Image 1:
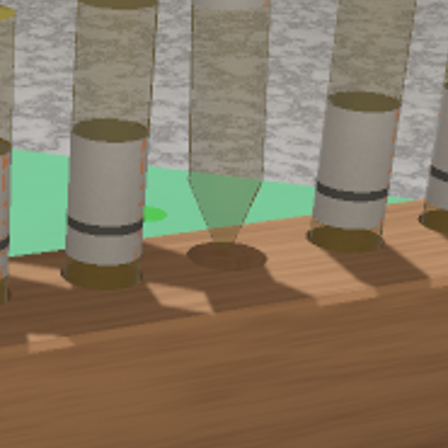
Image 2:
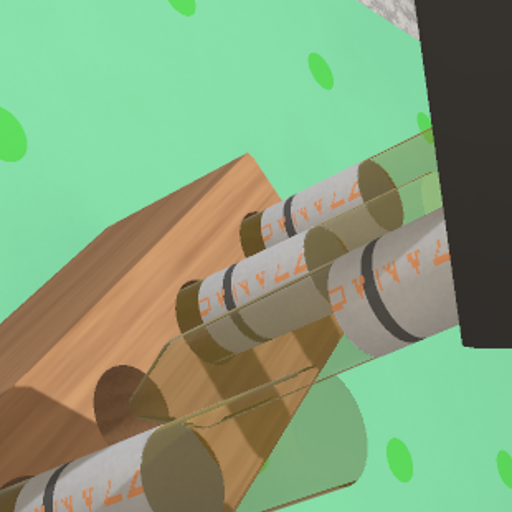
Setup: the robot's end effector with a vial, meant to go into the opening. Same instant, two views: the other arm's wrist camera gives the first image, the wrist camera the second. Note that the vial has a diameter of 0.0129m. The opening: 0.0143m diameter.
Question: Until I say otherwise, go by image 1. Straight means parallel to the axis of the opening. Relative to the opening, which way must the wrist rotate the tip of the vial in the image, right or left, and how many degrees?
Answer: Left, 4 degrees
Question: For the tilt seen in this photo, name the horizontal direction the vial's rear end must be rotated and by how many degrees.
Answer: Right, 4°
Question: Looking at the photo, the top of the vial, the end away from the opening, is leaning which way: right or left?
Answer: left
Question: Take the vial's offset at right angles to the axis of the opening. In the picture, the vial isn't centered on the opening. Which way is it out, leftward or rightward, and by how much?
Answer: Leftward, 0.8 mm
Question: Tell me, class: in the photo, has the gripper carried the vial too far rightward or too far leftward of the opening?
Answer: It has carried it too far leftward.
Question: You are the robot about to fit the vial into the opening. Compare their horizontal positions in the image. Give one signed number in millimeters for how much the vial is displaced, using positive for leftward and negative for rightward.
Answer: +0.8 mm
